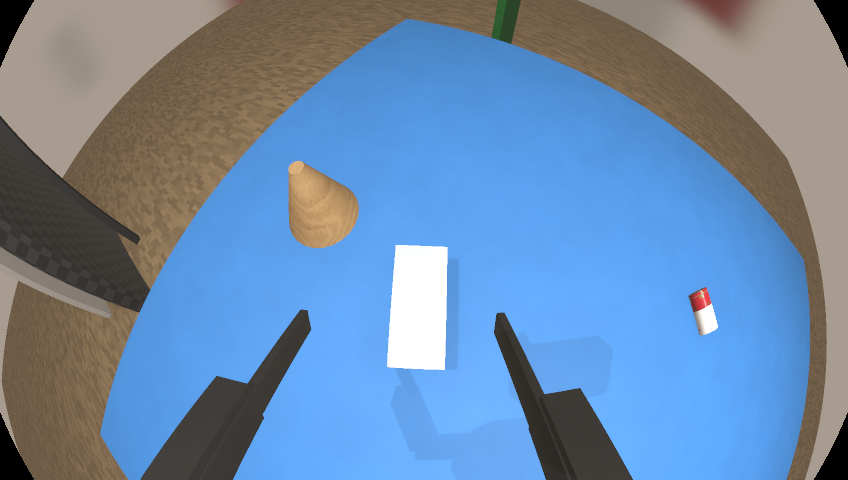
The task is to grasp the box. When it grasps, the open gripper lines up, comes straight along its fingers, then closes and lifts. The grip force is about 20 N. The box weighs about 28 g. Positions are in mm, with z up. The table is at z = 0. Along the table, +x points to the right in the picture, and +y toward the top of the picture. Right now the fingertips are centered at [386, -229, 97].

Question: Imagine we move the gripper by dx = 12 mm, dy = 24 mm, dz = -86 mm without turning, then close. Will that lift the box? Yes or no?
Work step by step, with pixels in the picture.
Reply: Open fingertips: [366, 306] and [481, 306]
Their height above the table: 11 mm
Way in: clear.
The fingers overlap it by 32 mm from their tips.
Width at the pads: 38 mm
Once gripped, the pads press on it head-on.
Weight: about 28 g
Center of mass: [418, 308]
The pads can hold that.
Answer: Yes

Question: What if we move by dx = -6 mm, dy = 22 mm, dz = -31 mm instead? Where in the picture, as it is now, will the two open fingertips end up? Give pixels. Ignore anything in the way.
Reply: [323, 292] and [470, 294]

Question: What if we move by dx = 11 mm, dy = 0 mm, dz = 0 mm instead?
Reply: [330, 321] and [516, 321]

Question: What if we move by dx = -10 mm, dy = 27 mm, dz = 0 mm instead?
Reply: [298, 268] and [471, 270]

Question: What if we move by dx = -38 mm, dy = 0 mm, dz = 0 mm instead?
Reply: [246, 313] and [414, 324]
